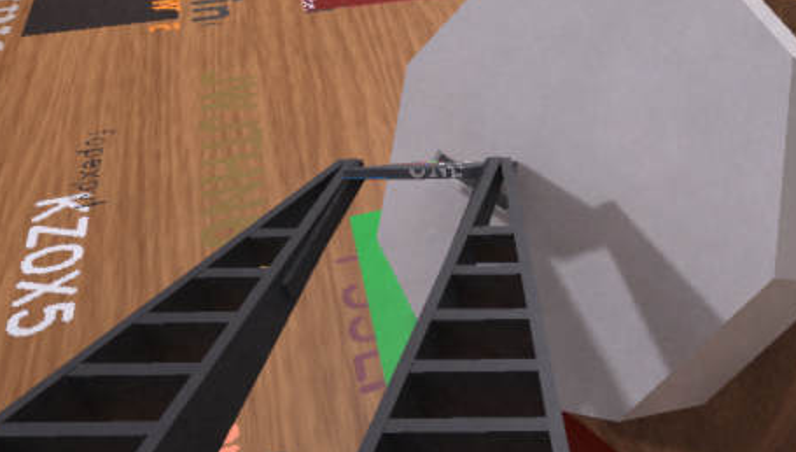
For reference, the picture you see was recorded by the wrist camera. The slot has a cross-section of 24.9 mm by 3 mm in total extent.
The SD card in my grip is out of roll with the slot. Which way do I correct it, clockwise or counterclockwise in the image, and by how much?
Clockwise, by 27°.

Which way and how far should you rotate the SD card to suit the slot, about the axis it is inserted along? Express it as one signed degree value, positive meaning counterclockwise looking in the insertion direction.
-27°

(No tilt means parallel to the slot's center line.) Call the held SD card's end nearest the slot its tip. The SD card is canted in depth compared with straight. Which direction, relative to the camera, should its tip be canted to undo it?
Toward the camera

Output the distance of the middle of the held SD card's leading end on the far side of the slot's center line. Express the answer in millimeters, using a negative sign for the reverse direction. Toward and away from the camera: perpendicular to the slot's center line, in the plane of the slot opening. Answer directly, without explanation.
-2

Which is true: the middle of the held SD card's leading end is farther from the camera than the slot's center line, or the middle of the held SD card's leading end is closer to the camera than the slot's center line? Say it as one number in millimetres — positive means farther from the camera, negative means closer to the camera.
-2

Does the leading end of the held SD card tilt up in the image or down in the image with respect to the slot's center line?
up

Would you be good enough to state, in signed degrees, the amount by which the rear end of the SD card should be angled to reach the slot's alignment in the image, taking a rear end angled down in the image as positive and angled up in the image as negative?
-6°

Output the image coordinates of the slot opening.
(470, 181)

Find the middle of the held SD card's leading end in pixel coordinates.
(463, 166)

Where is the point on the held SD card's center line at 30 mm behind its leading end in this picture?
(411, 173)

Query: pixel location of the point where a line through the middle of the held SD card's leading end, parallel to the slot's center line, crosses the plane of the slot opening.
(479, 170)
